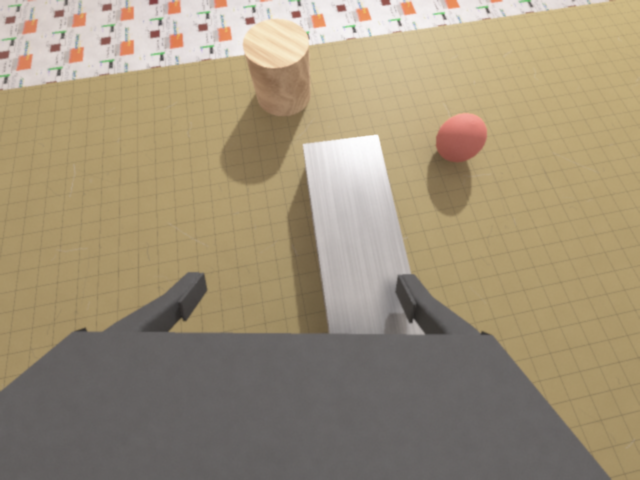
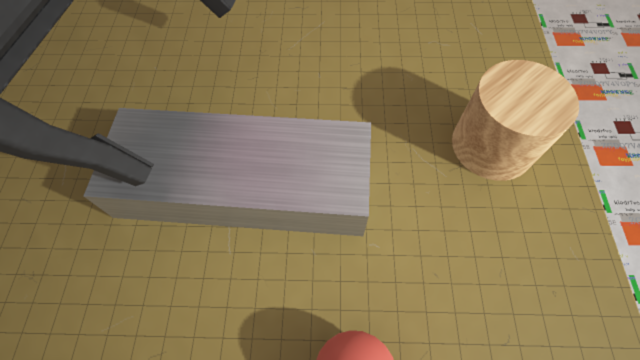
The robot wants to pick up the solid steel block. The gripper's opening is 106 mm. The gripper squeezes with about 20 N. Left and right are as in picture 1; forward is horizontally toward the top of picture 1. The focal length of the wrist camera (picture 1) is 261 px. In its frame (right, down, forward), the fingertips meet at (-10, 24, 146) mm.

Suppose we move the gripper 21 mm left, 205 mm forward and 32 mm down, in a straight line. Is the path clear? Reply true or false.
false

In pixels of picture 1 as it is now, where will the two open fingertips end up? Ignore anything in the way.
(225, 56) and (343, 58)

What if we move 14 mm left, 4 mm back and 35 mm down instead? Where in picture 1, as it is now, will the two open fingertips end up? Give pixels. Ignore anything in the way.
(206, 293) and (361, 295)

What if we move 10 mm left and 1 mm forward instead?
(188, 279) and (377, 281)

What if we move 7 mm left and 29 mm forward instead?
(200, 232) and (379, 234)

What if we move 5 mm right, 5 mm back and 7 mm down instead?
(219, 291) and (402, 292)

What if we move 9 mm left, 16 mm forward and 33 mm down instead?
(215, 264) and (367, 265)

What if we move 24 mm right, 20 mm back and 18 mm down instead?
(255, 319) and (430, 320)

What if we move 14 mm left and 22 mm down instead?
(198, 285) and (364, 287)
